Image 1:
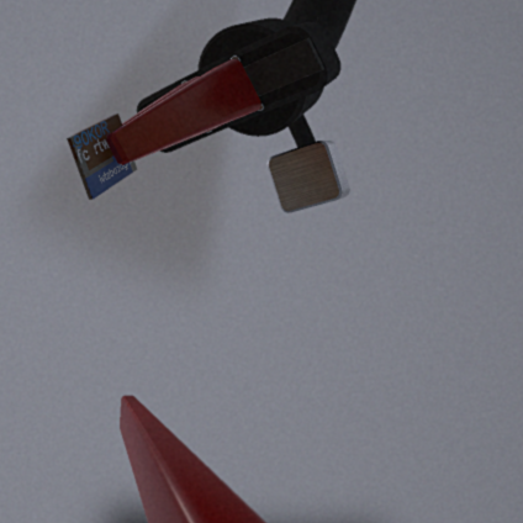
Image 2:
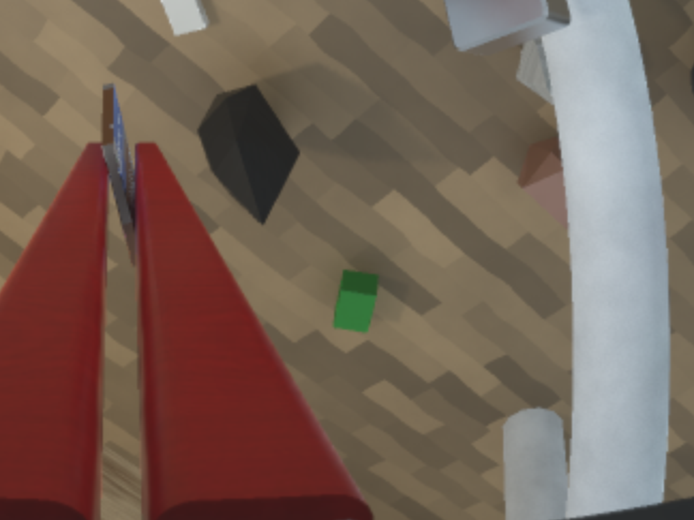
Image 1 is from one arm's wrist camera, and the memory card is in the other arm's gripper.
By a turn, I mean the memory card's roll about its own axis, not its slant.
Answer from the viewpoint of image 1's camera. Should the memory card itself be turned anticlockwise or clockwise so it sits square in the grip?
anticlockwise
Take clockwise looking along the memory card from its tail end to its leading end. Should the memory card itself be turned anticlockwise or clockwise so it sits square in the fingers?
clockwise
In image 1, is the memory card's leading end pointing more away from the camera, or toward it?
toward
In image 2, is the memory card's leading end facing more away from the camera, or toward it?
away
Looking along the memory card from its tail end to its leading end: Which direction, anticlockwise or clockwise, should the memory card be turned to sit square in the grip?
clockwise
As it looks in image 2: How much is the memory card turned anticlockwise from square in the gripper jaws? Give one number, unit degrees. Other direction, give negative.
13
